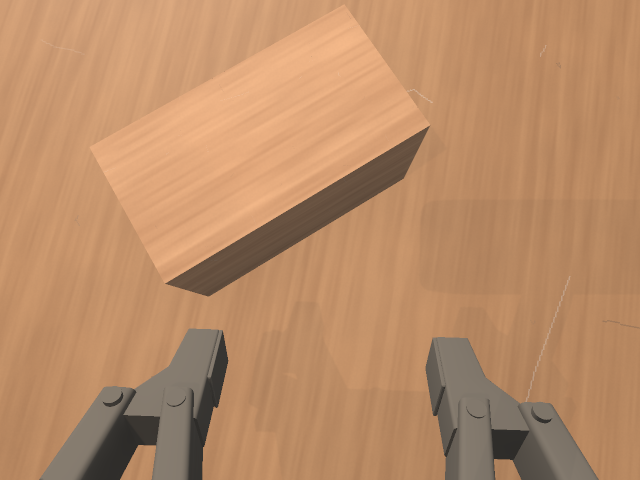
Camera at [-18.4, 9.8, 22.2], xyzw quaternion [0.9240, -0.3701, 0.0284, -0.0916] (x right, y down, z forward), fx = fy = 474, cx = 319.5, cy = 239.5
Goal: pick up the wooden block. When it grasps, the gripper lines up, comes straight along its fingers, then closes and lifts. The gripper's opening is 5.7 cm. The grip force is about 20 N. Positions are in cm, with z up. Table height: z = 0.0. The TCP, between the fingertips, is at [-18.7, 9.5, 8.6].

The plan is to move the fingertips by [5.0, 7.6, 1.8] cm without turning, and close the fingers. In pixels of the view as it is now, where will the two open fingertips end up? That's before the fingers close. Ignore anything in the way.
[166, 22] and [369, 27]

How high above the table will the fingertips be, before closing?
10.4 cm

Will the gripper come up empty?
Yes.
